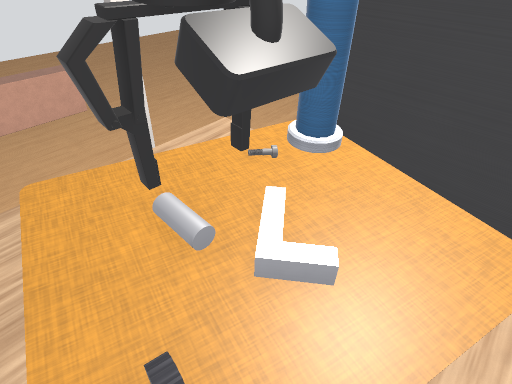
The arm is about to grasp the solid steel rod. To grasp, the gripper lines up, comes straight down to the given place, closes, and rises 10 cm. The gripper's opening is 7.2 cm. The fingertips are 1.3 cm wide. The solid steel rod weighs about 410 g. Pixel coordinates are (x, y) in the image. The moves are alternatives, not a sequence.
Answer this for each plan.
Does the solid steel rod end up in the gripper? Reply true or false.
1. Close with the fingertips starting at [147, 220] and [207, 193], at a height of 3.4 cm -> false
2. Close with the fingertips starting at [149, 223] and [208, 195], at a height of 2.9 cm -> false
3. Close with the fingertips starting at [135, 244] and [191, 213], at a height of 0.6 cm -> true
